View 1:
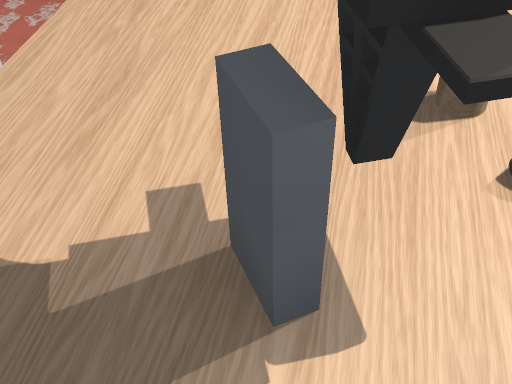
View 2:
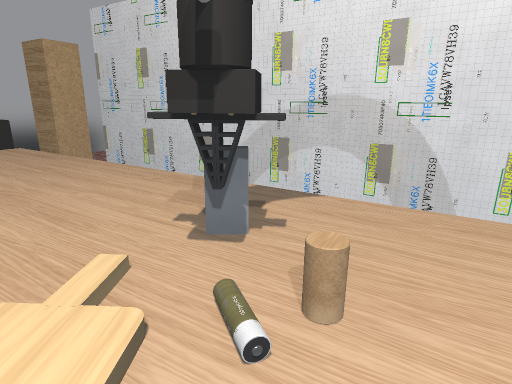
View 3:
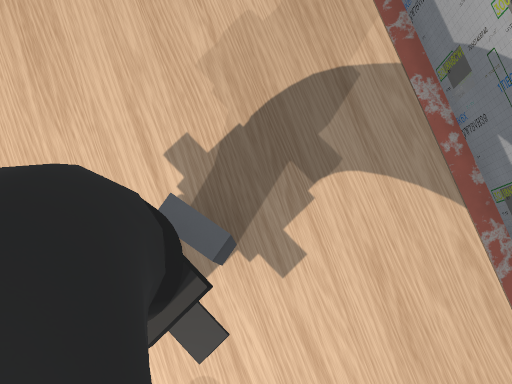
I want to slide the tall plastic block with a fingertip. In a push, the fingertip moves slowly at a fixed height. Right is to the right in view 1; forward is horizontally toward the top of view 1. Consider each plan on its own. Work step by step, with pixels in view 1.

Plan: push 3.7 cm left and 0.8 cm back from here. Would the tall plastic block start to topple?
Center of mass: [272, 195]
Path: [368, 153] to [268, 169]
The push is 6.1 cm up, and the edge of the base is 1.1 cm past the center of mass.
Tipping takes table friction over about 0.2, and most tables have more.
Answer: Yes.

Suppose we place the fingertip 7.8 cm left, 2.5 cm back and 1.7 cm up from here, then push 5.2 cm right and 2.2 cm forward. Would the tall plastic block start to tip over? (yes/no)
Center of mass: [272, 195]
Path: [138, 168] to [300, 122]
The push is 7.9 cm up, and the edge of the base is 1.0 cm past the center of mass.
Tipping takes table friction over about 0.1, and most tables have more.
Answer: yes

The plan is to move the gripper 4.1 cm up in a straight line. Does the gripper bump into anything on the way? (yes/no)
Path of the gripper's tip: [368, 153] to [383, 54]
Height above the table: 6.1 cm to 10.2 cm
Nothing is in the way.
Answer: no
